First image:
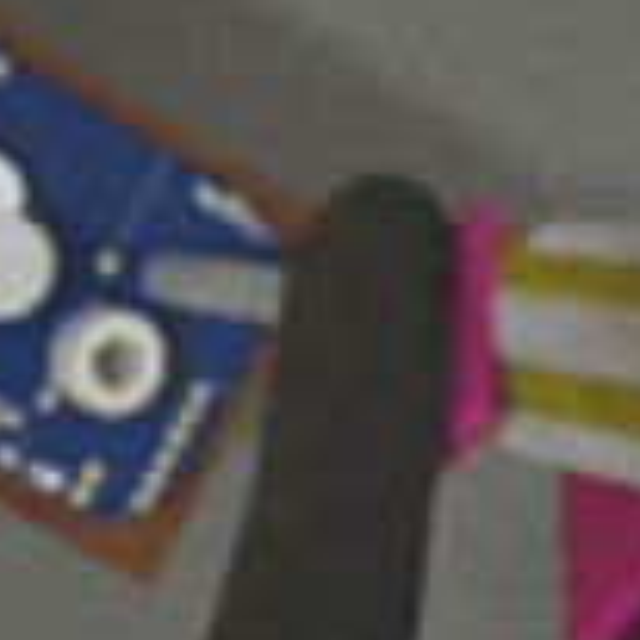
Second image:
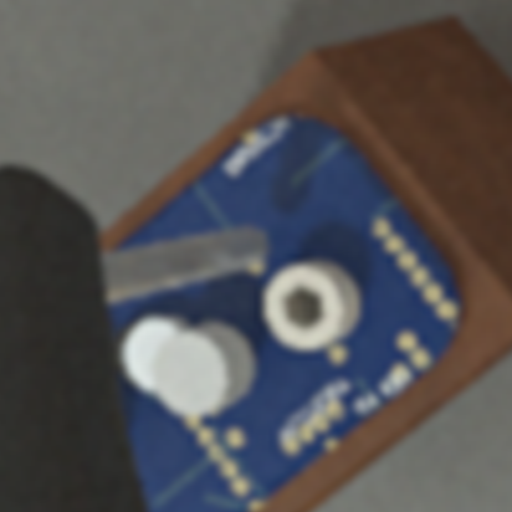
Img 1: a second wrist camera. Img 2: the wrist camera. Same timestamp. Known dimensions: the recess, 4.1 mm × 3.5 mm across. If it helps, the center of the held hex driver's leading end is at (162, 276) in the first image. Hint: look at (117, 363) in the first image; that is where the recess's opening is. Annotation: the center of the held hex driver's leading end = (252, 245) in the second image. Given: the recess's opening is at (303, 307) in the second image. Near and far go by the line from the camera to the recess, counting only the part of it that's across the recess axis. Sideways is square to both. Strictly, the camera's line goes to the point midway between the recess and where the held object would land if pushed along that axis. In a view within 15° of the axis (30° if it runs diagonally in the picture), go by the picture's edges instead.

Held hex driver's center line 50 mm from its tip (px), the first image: (433, 322)
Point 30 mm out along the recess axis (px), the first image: (259, 408)
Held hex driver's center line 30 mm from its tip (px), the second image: (118, 275)
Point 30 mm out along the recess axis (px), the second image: (181, 347)
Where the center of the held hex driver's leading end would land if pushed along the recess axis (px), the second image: (253, 245)
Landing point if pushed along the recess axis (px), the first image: (161, 276)
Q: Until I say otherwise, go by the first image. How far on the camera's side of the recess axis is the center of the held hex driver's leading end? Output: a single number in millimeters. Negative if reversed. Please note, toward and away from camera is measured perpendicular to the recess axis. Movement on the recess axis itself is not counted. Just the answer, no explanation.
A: -1.5
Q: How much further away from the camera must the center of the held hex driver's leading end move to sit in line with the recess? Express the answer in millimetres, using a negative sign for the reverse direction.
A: -1.5
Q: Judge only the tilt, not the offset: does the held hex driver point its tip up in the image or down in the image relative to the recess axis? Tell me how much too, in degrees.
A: Down, 1°
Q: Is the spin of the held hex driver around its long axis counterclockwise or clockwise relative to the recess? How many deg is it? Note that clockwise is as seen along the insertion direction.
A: Can't tell exactly from this view: probably between 8° clockwise and 23° counterclockwise. A closer look or another angle would help.
